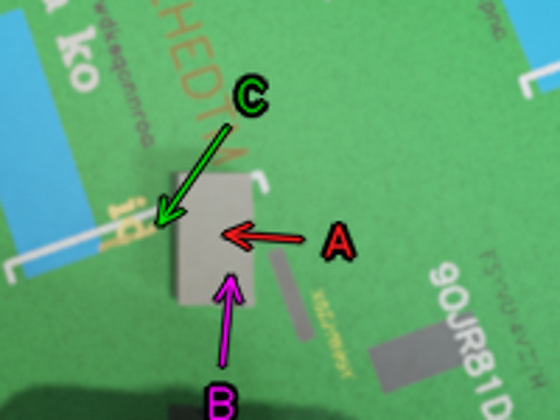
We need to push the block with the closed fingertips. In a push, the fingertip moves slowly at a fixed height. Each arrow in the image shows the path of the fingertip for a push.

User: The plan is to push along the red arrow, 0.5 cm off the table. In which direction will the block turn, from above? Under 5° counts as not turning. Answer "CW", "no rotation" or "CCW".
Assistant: no rotation
